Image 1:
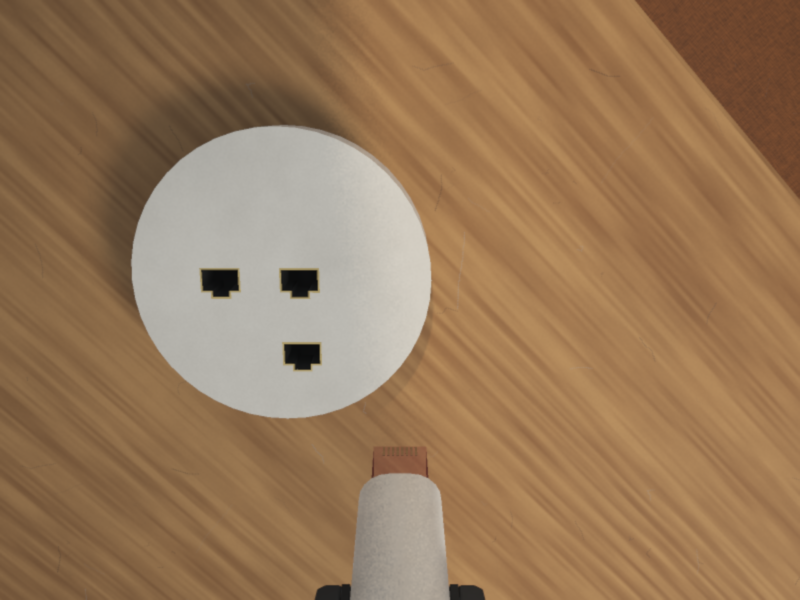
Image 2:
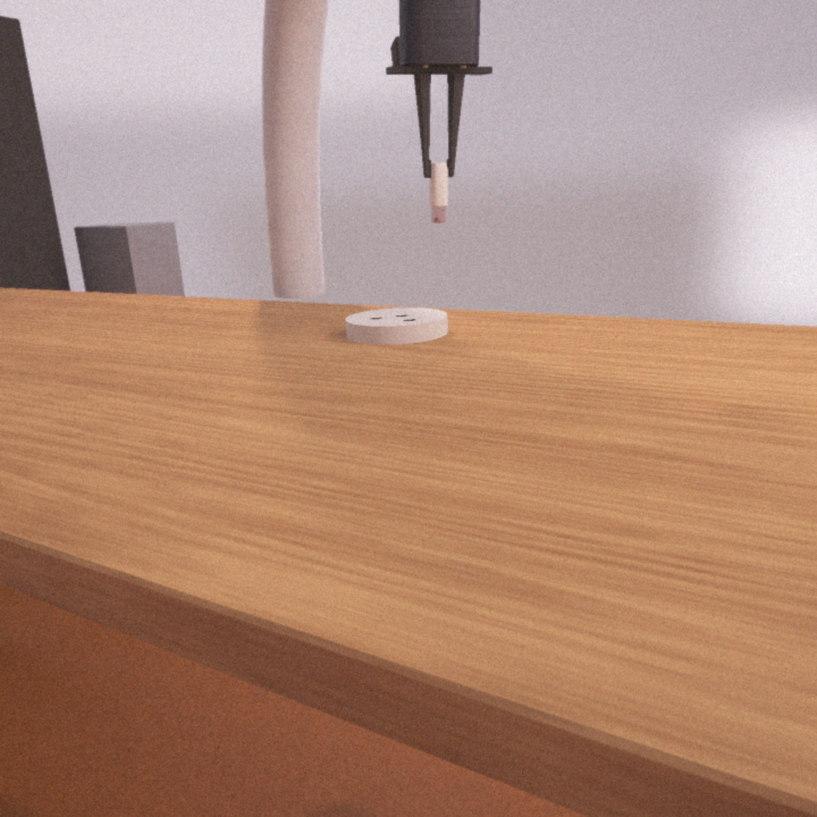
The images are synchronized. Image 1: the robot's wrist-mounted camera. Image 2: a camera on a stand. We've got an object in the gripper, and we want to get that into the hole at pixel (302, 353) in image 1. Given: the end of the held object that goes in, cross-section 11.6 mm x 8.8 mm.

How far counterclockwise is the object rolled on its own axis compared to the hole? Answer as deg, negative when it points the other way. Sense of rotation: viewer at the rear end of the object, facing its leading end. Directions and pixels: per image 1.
0
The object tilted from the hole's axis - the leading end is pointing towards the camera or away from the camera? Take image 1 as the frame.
towards
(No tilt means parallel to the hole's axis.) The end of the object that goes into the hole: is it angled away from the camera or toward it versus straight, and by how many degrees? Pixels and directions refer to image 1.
Toward the camera, 5°
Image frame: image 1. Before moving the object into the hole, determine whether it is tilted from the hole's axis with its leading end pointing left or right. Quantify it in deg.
left, 2 deg
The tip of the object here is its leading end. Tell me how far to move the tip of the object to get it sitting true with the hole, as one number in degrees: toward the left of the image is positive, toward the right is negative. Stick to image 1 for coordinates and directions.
-2°
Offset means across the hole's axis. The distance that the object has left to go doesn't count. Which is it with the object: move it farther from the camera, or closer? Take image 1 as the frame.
Move it farther from the camera, 14 mm.
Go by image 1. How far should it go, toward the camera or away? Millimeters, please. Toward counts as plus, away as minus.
-14 mm
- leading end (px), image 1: (400, 458)
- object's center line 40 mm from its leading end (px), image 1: (400, 592)
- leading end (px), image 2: (438, 222)
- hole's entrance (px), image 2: (409, 320)
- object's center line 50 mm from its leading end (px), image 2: (438, 165)
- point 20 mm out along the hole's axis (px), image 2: (408, 299)
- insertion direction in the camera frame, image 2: [0.05, 0.95, 0.30]
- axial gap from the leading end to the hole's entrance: 88 mm
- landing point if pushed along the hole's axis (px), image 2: (441, 315)
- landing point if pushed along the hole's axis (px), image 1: (402, 335)
